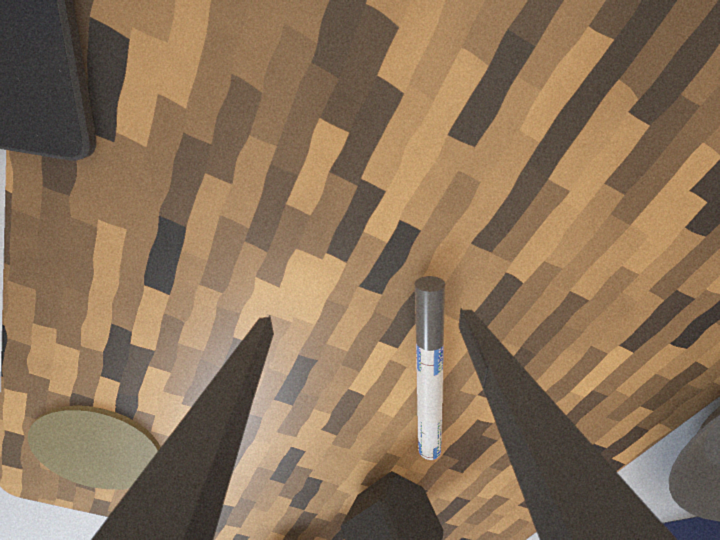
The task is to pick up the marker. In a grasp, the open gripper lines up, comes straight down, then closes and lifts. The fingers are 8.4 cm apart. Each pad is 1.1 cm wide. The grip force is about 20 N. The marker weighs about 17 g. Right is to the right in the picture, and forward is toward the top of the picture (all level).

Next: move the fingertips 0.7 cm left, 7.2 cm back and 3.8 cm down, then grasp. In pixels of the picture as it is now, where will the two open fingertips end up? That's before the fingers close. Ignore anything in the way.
(286, 379) and (418, 374)

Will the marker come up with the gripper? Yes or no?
No

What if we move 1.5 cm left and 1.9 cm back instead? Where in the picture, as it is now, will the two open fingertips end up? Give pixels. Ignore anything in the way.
(245, 357) and (422, 350)
